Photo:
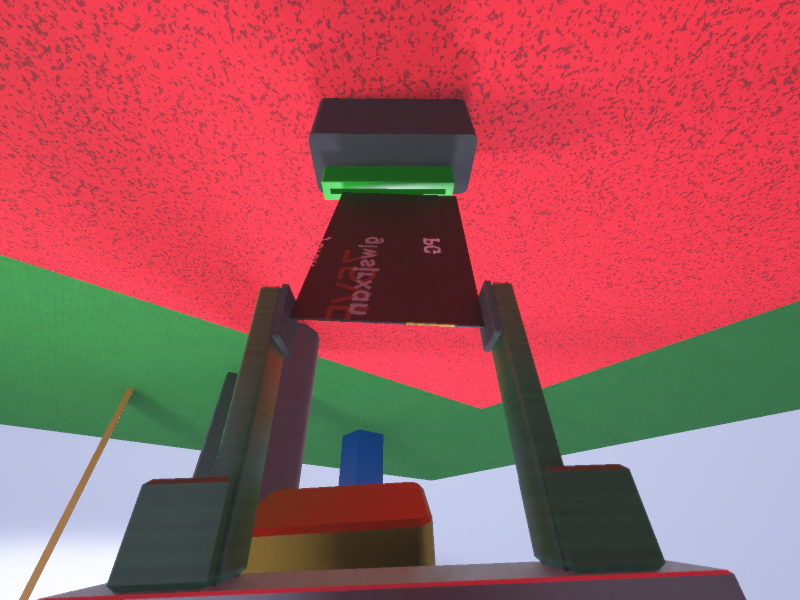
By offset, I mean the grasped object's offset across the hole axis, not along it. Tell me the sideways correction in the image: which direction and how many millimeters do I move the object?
Left, 5.1 mm

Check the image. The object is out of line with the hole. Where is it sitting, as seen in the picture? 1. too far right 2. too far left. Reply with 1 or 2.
1

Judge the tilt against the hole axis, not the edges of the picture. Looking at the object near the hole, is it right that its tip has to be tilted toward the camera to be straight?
Yes

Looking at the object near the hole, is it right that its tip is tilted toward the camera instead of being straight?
No

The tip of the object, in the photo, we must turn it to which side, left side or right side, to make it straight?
left

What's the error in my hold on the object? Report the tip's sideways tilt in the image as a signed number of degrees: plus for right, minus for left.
3°

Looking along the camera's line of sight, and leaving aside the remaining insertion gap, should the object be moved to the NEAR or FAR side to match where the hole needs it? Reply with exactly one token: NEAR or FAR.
FAR
